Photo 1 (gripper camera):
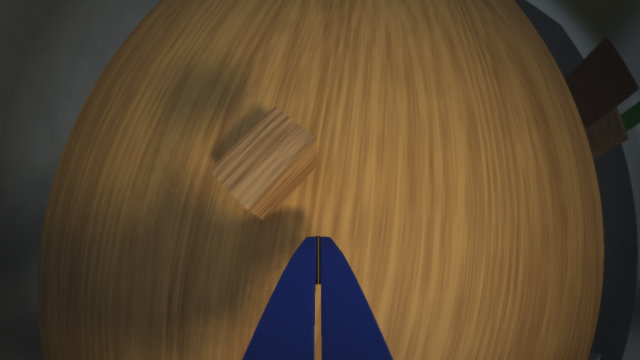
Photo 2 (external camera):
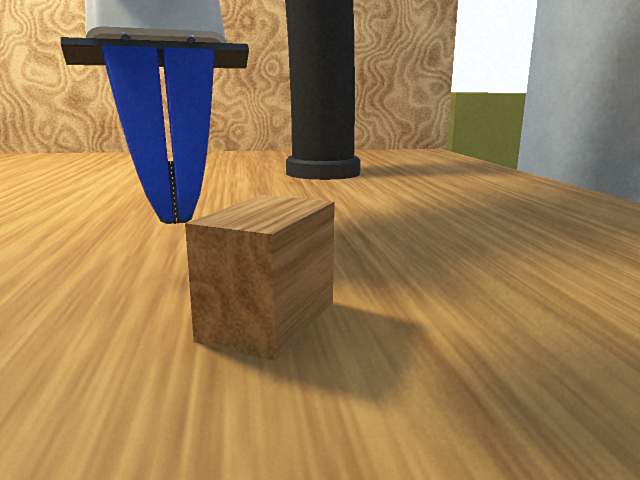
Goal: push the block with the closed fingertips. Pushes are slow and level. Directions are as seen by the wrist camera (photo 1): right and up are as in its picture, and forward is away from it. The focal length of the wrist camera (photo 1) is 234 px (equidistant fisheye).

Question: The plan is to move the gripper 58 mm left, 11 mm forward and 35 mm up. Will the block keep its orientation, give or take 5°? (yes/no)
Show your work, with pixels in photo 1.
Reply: The push goes from (318, 239) to (228, 178).
In photo 1, it goes mostly left.
The center of mass is at (269, 168). Projected to the push's height, it's at (265, 162).
The push's line passes below the center of mass.
Pushing left, below the center of mass, turns it clockwise.
Answer: no
